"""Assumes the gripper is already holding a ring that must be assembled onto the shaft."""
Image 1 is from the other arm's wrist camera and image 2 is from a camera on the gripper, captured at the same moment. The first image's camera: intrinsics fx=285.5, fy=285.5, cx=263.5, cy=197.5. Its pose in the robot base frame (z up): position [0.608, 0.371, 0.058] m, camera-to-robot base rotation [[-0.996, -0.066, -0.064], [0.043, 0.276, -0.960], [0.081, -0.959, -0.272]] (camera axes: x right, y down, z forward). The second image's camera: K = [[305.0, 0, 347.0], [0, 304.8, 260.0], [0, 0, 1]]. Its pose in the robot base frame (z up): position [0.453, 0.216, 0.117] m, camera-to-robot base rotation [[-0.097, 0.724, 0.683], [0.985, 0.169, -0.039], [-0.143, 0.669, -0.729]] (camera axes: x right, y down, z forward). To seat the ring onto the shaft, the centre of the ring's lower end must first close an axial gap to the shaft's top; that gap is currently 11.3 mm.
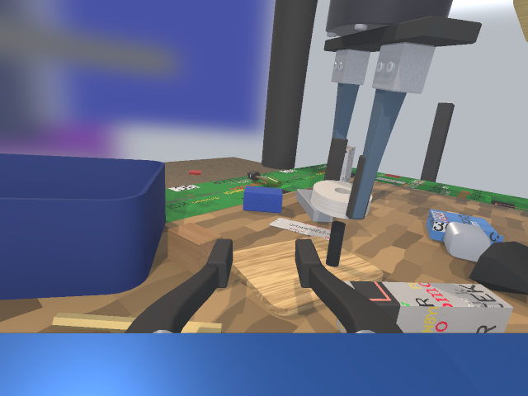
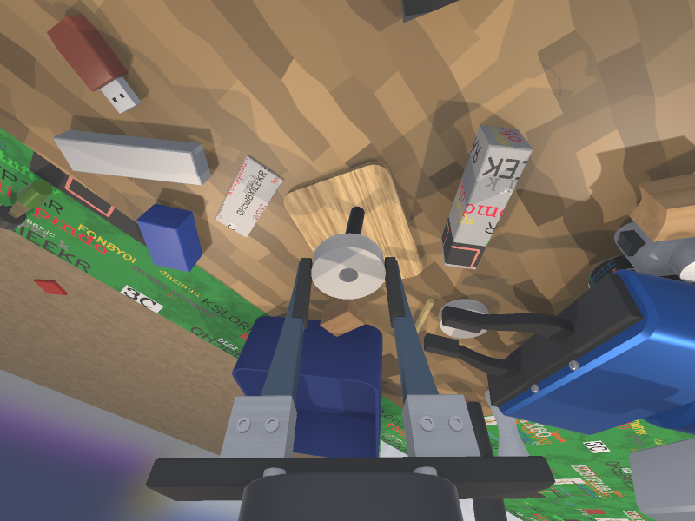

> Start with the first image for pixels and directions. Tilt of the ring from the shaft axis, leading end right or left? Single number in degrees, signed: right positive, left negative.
-3
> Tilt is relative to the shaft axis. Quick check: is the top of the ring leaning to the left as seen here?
No.
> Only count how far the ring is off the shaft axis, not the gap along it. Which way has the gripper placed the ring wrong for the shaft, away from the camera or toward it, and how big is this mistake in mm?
Toward the camera, 0.9 mm.
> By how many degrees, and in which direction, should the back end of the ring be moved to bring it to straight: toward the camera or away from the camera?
8°, away from the camera
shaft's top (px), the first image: [338, 223]
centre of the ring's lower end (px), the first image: [338, 205]
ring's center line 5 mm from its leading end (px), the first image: [340, 198]
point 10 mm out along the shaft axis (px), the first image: [341, 207]
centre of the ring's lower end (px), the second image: [348, 260]
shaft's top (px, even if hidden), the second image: [351, 243]
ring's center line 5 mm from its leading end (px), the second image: [348, 268]
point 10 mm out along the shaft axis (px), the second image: [348, 256]
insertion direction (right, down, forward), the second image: [0.14, -0.67, 0.73]
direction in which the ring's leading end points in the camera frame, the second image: [0.00, -0.68, 0.73]
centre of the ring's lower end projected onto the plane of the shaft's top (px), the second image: [351, 245]
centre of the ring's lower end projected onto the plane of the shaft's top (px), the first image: [336, 223]
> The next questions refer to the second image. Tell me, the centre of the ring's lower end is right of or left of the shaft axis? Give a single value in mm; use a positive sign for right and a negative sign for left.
0.4
